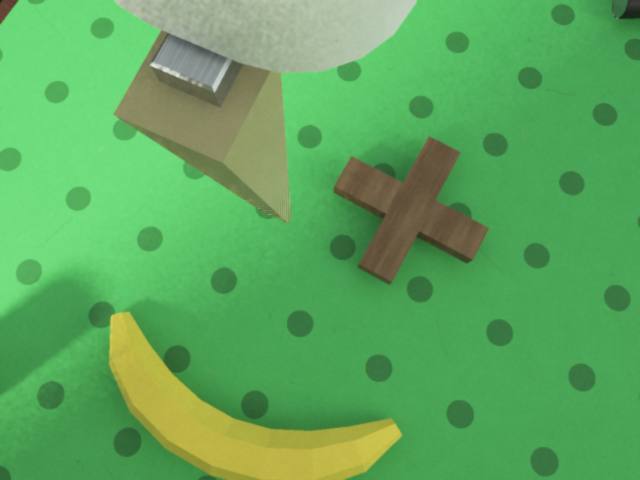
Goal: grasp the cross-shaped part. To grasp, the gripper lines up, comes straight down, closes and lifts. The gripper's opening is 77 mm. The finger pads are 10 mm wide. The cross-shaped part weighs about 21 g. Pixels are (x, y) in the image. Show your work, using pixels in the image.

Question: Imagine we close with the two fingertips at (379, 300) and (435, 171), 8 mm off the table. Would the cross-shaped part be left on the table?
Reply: Way in: a finger hits the cross-shaped part at (429, 166).
Answer: Yes.
